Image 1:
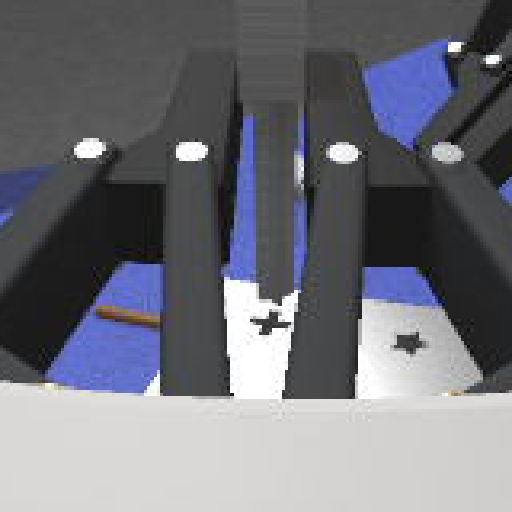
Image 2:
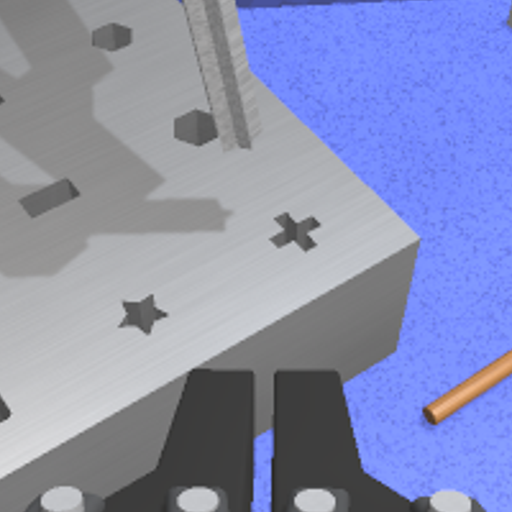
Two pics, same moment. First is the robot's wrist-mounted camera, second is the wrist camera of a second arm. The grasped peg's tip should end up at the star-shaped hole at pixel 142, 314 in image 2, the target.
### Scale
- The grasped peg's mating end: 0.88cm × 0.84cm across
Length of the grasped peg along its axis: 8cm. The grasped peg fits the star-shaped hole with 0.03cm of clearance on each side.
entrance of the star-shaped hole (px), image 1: (408, 343)
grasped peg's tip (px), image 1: (274, 293)
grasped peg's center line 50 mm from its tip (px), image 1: (272, 113)
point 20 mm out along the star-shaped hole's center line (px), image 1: (413, 277)
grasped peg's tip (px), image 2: (239, 138)
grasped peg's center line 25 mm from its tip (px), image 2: (210, 18)
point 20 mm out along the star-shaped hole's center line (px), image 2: (130, 245)
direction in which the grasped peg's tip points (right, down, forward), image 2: [0.15, 0.61, 0.78]
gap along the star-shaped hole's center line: 19.0 mm
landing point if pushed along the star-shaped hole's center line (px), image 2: (240, 208)
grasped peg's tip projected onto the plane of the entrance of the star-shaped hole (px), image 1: (277, 354)
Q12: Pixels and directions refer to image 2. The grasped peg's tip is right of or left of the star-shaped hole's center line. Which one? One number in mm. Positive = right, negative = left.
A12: 20.9
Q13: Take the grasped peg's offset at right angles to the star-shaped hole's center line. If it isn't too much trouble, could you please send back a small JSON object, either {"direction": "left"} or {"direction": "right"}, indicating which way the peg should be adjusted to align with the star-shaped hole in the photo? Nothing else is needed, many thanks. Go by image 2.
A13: {"direction": "left"}
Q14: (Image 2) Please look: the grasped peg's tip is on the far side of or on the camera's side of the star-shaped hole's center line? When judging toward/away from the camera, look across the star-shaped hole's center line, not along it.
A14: far side
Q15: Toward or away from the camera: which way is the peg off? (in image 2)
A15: Away from the camera
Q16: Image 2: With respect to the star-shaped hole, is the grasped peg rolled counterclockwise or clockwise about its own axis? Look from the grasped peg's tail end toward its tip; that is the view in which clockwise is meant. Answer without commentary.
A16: counterclockwise
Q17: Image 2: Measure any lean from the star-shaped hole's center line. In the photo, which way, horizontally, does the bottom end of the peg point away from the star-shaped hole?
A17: Right
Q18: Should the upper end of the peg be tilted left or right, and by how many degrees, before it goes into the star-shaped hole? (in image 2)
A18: Right, 9.6 degrees
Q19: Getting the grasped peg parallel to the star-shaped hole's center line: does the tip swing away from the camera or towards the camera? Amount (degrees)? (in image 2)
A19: away, 6.9 deg
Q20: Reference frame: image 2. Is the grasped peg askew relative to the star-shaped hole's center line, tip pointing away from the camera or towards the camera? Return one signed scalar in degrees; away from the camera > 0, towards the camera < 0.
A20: -6.9
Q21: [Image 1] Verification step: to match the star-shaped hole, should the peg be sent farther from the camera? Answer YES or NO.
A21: YES
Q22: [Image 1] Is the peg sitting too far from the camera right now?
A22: No
